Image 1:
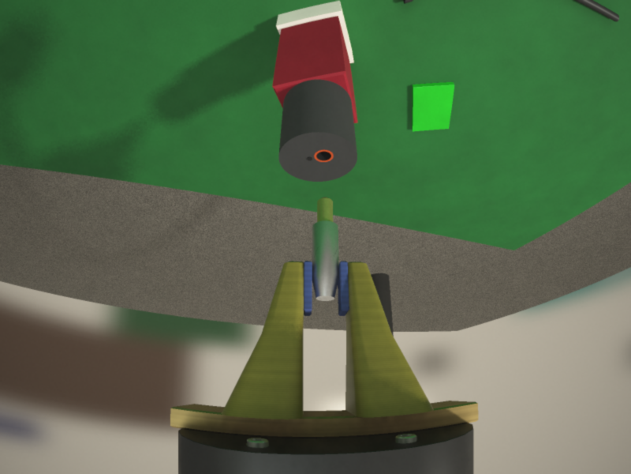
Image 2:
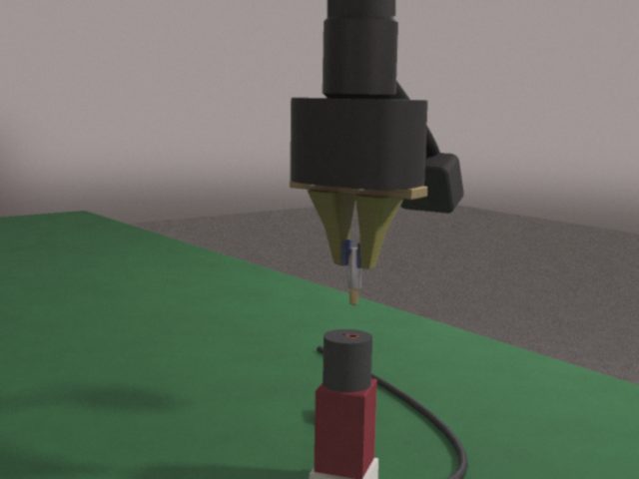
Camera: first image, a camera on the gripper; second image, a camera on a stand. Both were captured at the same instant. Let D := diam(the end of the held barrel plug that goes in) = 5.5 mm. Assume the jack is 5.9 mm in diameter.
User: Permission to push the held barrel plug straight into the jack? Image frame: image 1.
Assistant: Yes. It's lined up and straight, so push it straight in.
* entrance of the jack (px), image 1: (323, 156)
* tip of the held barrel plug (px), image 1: (324, 200)
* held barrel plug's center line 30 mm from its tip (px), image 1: (325, 280)
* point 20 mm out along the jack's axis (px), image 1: (324, 199)
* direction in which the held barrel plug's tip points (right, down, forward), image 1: [0.01, -0.89, 0.45]
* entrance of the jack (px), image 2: (352, 335)
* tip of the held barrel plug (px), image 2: (353, 304)
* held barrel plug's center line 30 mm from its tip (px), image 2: (355, 257)
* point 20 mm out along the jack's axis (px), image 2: (353, 305)
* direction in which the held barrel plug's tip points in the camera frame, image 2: [-0.02, 0.99, 0.16]
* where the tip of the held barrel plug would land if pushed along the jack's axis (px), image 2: (352, 335)
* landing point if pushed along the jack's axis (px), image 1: (323, 155)
